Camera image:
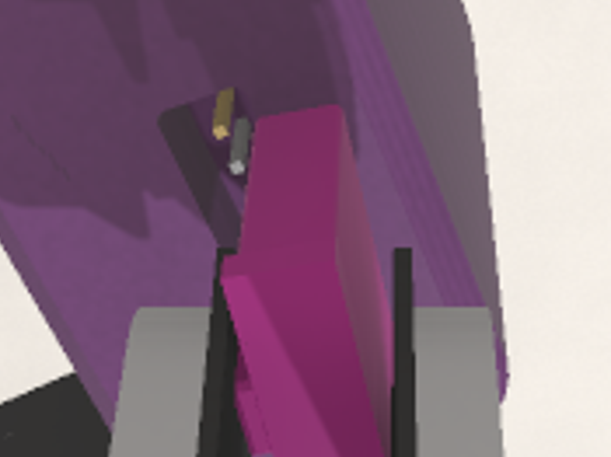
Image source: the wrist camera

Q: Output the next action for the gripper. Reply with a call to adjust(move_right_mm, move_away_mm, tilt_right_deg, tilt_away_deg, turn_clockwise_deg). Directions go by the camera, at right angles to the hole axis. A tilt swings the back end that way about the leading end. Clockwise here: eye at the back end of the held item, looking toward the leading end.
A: adjust(-4.5, 0.9, 0, 0, -9)
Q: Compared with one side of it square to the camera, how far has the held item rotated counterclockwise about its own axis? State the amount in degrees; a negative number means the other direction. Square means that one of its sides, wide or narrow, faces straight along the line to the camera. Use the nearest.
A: 15
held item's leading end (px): [327, 227]
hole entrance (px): [252, 215]
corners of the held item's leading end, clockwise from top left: [253, 116], [341, 100], [394, 329], [314, 343]
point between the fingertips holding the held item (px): [318, 360]
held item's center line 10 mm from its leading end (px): [321, 323]
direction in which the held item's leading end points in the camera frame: [0.01, -0.61, 0.79]
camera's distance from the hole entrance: 10.2 cm
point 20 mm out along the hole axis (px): [228, 416]
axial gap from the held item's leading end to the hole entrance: 2.3 mm
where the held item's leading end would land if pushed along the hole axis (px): [328, 208]
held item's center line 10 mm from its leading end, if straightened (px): [322, 323]
